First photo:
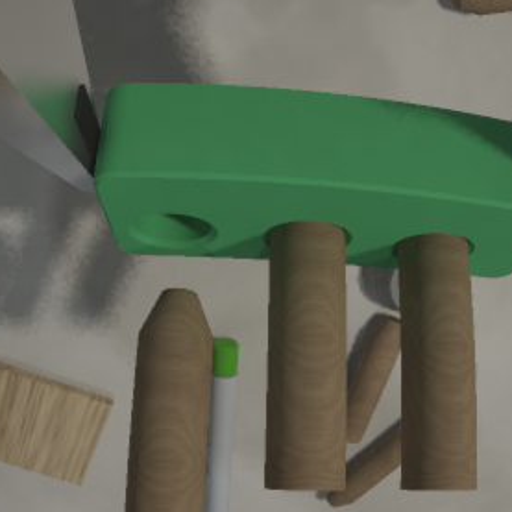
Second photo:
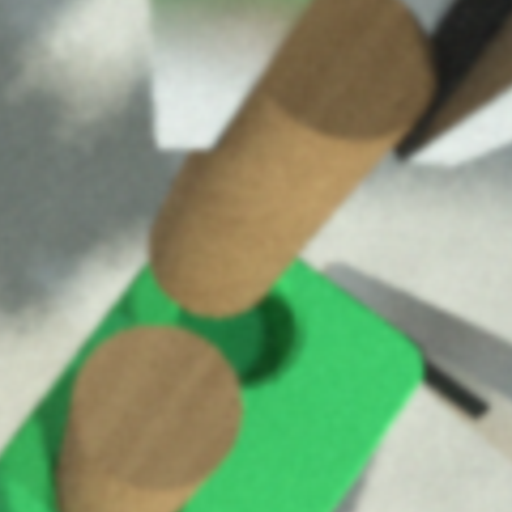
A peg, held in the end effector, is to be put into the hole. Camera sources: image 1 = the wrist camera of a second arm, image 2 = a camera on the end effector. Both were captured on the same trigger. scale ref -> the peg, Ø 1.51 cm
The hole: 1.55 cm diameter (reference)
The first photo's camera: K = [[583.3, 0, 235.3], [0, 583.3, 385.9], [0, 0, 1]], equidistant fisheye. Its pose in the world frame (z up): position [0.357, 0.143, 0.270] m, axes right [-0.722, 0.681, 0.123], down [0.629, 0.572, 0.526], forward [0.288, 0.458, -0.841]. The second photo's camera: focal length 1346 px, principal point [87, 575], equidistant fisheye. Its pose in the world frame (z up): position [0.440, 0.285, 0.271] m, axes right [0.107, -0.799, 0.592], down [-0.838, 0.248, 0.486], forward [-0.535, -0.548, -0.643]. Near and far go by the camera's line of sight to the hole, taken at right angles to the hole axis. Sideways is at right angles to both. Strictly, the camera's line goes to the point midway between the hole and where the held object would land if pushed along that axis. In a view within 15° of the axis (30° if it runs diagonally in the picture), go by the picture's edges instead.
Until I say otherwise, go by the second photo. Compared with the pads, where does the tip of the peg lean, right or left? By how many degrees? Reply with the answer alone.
3.1° left
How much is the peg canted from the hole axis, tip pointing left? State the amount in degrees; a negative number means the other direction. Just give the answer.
3.0
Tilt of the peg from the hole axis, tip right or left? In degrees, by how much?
3.0° left
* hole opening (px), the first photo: [172, 232]
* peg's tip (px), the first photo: [179, 294]
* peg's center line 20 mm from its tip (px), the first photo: [171, 390]
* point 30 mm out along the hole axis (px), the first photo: [164, 382]
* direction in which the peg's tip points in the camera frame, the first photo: [0.05, -0.98, 0.19]
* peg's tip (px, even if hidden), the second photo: [197, 275]
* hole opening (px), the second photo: [238, 322]
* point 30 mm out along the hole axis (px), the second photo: [283, 249]
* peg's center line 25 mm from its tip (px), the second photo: [242, 207]
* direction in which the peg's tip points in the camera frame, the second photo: [-0.11, 0.07, 0.99]
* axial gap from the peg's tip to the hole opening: 10.7 mm
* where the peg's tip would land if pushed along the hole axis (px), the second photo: [186, 300]
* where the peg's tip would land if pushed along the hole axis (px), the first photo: [182, 245]
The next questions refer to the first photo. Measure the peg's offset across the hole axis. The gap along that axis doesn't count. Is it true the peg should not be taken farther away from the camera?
Yes
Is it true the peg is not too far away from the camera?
No
